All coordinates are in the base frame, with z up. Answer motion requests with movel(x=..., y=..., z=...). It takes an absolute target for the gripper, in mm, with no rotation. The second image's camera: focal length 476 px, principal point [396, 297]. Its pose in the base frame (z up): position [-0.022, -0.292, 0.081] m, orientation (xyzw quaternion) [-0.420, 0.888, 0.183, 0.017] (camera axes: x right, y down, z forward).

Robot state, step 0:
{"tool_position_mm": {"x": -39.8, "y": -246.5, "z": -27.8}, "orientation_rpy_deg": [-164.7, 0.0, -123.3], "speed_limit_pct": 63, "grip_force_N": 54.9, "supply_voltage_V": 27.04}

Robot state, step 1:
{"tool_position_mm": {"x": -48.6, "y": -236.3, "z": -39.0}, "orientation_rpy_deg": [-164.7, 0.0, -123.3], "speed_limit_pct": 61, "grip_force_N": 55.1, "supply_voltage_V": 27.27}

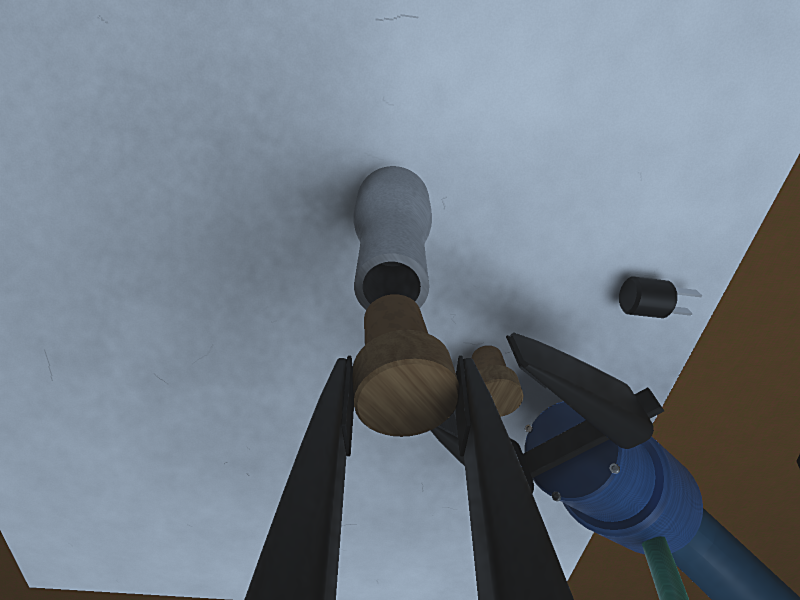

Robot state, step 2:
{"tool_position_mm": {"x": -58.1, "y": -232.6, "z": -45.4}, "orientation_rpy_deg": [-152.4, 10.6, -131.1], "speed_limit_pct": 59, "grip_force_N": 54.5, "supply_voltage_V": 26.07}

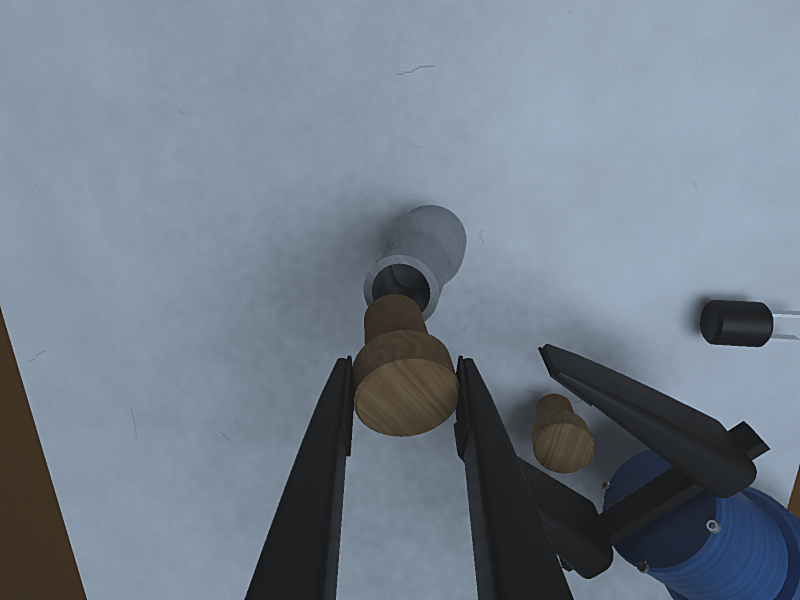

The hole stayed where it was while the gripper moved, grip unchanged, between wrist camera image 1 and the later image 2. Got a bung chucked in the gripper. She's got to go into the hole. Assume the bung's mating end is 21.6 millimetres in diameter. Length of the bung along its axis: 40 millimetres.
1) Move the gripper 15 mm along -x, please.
movel(x=-73.1, y=-232.6, z=-45.4)
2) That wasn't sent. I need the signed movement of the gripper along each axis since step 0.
{"x": -18.3, "y": 13.9, "z": -17.6}
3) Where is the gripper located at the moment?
{"x": -58.1, "y": -232.6, "z": -45.4}
